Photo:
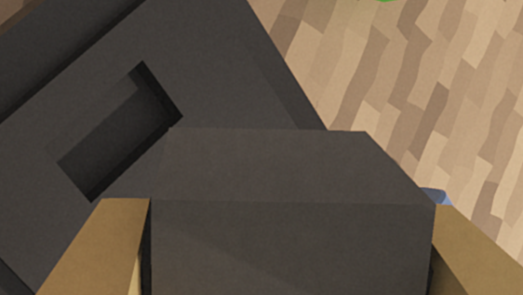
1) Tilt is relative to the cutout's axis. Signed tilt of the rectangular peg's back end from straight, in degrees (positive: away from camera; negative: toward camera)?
-28°
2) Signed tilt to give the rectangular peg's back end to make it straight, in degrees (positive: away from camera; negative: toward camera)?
+28°
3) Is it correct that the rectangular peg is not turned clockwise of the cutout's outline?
No
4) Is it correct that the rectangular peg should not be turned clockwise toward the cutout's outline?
Yes
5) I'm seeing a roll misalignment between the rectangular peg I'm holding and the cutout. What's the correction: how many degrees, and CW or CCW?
37° CCW
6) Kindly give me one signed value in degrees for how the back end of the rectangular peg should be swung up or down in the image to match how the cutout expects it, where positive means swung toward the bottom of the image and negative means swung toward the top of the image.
-14°
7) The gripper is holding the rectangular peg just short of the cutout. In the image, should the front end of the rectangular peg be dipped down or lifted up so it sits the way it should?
down
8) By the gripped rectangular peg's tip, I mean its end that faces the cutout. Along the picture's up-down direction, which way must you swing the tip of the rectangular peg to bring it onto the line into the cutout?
Downward
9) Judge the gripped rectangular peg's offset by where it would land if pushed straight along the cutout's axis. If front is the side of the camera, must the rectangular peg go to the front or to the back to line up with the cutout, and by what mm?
To the back, 2 mm.
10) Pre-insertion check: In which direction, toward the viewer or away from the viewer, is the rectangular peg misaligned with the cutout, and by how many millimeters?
Toward the viewer, 2 mm
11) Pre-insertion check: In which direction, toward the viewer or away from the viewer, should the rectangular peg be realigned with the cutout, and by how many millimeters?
Away from the viewer, 2 mm
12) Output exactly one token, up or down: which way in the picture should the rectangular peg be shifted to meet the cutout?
up
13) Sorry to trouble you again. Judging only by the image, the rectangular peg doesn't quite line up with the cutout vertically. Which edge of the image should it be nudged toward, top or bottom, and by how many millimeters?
Top, 6 mm
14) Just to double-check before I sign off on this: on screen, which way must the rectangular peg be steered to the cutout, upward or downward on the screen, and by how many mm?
Upward, 6 mm
